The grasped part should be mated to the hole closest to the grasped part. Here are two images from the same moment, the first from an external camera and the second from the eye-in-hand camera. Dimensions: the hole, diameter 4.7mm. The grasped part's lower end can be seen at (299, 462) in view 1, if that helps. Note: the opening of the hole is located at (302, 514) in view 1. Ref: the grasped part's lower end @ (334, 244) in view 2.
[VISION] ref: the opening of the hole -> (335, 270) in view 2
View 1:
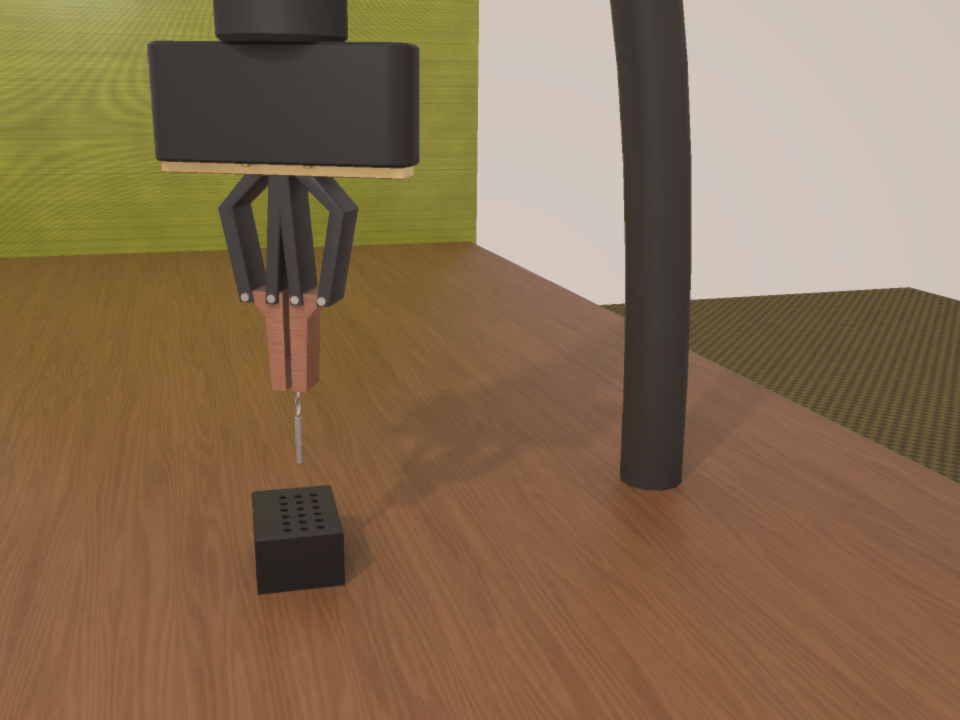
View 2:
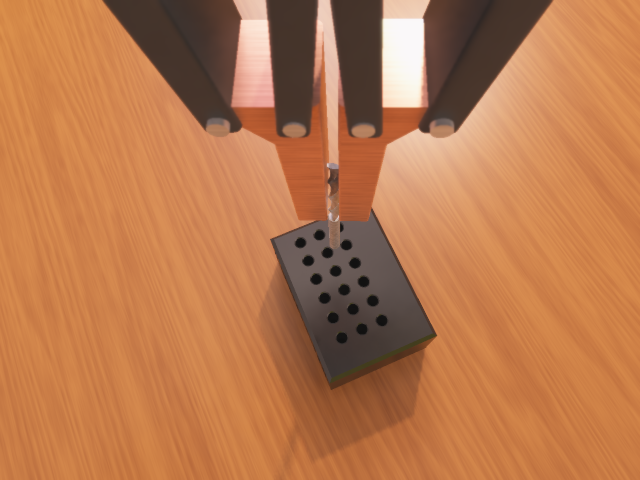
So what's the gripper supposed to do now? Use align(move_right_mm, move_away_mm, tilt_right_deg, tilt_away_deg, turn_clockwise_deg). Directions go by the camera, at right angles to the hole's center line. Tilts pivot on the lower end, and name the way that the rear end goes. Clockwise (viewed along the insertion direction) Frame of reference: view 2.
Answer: align(0.1, -0.3, 0, 0, 0)
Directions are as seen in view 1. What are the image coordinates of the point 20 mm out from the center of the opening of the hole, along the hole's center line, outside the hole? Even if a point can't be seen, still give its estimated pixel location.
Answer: (300, 483)
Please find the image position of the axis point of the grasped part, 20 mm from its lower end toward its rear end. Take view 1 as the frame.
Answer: (298, 430)
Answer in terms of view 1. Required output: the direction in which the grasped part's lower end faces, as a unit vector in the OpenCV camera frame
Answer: [-0.01, 0.96, 0.27]
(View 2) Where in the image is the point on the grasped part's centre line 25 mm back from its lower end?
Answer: (334, 219)
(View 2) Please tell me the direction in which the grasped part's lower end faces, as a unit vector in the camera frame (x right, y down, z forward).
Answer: [0.03, 0.37, 0.93]
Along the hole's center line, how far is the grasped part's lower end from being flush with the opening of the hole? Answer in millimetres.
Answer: 33.0 mm
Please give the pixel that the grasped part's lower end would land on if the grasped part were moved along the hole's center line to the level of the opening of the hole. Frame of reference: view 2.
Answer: (335, 270)
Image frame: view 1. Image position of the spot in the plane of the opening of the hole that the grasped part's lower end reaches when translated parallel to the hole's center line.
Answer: (302, 515)
